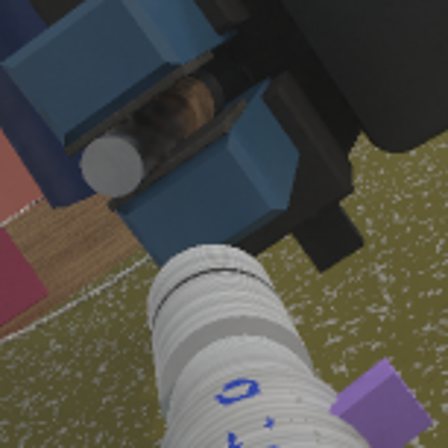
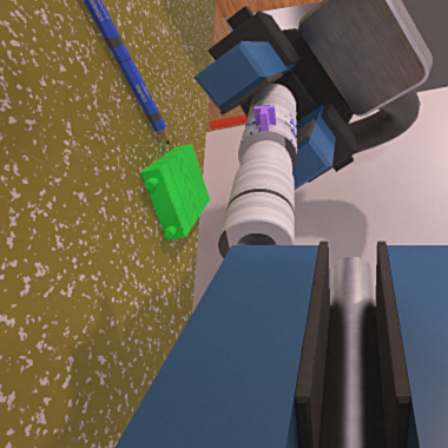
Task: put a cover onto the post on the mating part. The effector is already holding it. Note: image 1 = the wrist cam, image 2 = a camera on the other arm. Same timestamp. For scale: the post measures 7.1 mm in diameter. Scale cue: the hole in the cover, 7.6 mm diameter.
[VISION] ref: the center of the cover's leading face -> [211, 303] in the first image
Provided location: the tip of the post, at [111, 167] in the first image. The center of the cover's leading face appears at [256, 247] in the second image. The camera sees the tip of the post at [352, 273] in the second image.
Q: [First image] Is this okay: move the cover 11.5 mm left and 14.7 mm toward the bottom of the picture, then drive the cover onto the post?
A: Not yet. That move goes the wrong way. Swing the cover's rear end 15° left, pivoting on its leading end. Shift the cover 11.5 mm left and 14.7 mm toward the top of the picture. Then push it straight on.
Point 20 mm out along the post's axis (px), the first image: [57, 212]
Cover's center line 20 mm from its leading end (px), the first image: [235, 379]
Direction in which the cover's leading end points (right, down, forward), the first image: [-0.27, -0.30, 0.91]
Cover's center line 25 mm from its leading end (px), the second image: [265, 175]
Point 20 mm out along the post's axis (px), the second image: [352, 217]
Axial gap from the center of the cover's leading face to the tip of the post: 5.7 mm
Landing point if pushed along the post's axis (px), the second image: [248, 266]
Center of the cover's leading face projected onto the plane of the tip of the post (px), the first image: [218, 286]
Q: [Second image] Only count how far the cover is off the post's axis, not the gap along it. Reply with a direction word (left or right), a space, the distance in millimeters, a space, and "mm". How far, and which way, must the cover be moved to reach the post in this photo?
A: right 18.4 mm
